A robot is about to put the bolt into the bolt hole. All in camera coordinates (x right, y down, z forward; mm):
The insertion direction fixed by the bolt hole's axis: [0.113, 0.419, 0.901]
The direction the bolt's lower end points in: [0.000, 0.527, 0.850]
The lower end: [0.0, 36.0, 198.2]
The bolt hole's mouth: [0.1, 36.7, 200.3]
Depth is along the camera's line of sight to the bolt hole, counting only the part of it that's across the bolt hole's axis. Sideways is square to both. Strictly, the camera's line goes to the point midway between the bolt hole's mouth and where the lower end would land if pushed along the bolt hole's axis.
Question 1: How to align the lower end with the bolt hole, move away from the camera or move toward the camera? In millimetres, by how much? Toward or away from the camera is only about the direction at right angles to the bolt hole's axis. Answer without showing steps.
0 mm
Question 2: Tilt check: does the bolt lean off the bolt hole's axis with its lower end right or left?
Left
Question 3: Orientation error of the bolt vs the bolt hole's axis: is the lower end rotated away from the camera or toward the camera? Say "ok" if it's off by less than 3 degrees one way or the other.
Toward
